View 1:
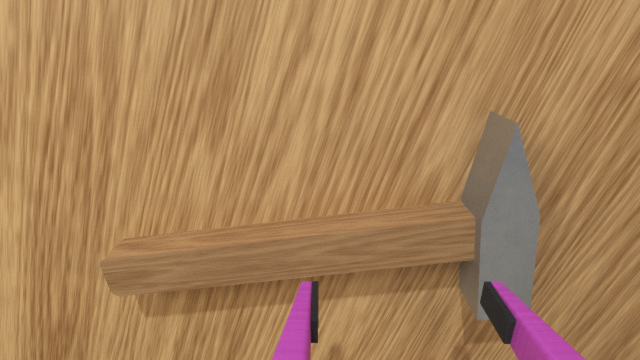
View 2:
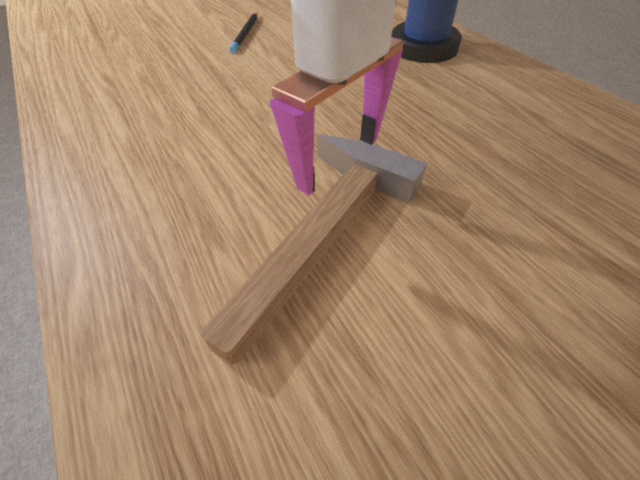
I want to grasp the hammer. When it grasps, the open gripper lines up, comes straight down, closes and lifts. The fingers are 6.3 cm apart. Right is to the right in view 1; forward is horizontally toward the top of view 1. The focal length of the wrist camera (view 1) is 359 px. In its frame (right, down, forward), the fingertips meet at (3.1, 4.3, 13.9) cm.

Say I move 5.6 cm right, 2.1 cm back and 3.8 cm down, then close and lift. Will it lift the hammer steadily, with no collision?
Yes

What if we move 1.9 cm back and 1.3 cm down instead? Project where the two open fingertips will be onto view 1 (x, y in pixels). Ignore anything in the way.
(319, 305) and (462, 306)

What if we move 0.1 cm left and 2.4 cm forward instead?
(314, 238) and (488, 239)
